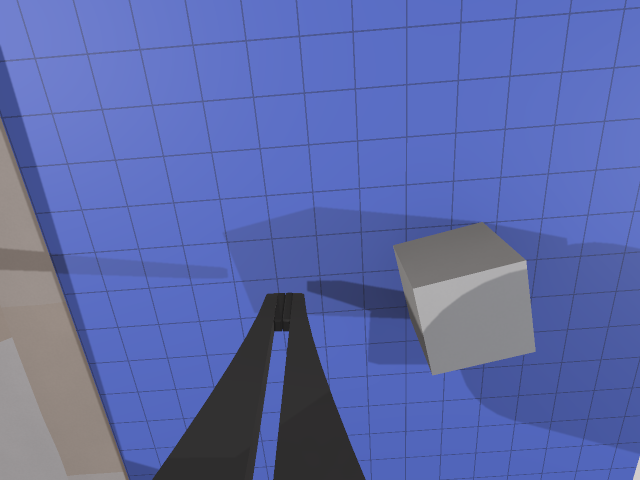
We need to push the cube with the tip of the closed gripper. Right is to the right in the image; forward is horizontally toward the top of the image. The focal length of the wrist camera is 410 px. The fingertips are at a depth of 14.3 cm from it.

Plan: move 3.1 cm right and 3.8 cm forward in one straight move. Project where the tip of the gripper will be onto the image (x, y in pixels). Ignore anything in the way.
(379, 192)

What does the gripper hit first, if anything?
Nothing
